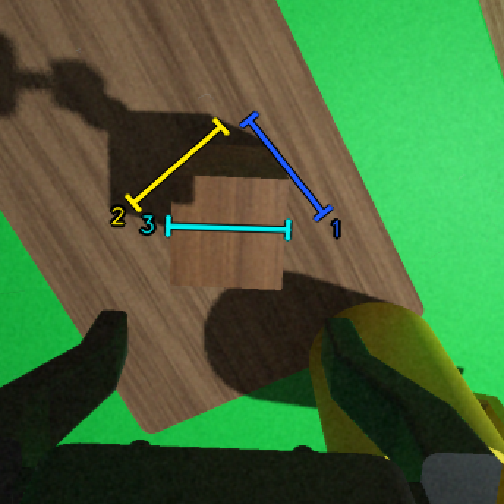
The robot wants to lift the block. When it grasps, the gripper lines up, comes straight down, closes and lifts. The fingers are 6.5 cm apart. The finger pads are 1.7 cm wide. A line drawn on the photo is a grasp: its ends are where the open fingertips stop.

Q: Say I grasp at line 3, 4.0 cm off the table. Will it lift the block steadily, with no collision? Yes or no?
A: Yes
